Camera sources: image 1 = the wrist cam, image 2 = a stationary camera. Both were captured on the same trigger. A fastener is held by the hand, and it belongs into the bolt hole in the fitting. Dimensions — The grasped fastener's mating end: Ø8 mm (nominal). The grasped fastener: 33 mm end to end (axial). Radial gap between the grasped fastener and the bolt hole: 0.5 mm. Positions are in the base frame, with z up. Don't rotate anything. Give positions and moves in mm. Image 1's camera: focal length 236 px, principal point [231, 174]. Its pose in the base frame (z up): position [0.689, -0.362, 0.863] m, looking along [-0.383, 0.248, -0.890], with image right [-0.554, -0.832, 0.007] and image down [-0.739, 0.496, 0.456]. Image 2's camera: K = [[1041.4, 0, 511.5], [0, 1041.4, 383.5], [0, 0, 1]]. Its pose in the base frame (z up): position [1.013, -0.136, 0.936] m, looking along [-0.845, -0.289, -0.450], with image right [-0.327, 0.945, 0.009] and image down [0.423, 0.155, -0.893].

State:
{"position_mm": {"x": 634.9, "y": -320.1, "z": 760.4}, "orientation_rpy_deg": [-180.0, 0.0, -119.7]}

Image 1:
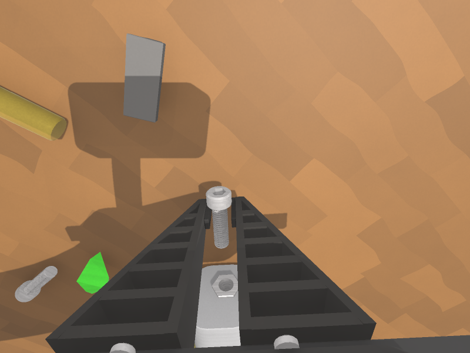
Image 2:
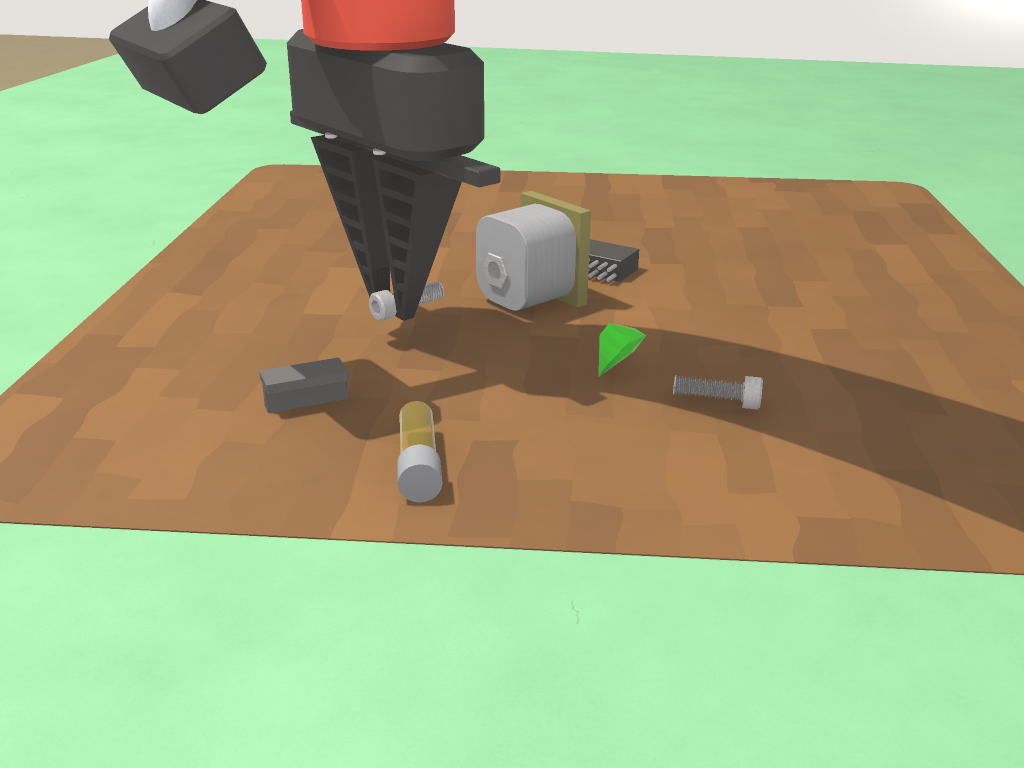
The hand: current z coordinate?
760.4 mm

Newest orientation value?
[-180.0, 0.0, -119.7]

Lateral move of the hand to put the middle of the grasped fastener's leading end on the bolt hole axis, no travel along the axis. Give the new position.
{"x": 634.8, "y": -320.2, "z": 761.7}

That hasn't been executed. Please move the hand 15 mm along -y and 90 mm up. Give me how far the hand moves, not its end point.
{"x": 0.0, "y": -15.0, "z": 90.0}
